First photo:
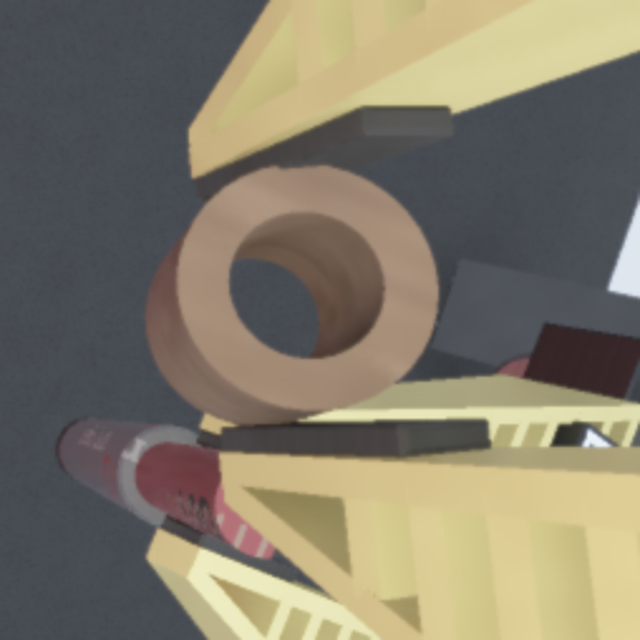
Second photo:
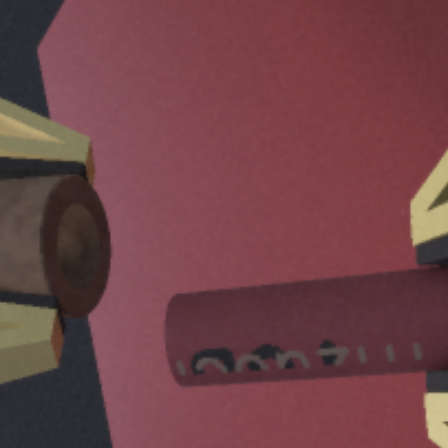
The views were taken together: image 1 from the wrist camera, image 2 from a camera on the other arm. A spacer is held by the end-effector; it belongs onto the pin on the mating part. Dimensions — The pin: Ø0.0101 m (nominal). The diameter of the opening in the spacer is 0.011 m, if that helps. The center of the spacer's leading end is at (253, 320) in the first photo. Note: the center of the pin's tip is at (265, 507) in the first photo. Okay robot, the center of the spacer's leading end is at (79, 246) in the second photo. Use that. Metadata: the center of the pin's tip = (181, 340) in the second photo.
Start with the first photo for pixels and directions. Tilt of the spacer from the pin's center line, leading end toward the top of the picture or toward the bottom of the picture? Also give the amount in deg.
6° down

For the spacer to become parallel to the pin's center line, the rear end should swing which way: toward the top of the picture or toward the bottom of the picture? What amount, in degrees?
6° down

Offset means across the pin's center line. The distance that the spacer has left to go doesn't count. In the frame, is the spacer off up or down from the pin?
up

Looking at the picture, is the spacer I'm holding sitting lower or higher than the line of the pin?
higher
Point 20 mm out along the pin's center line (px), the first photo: (337, 531)
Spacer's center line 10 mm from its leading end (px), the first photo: (288, 296)
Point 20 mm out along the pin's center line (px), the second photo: (20, 354)
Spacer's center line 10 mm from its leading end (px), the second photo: (13, 249)
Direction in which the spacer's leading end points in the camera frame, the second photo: [0.90, 0.01, -0.43]
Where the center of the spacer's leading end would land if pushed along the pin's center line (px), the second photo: (208, 229)
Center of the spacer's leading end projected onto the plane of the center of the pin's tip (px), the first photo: (205, 334)

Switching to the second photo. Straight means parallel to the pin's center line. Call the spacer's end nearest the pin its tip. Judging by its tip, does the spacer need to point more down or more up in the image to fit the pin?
up

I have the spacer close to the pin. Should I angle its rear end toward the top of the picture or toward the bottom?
Bottom

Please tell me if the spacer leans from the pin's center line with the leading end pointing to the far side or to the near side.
Near side
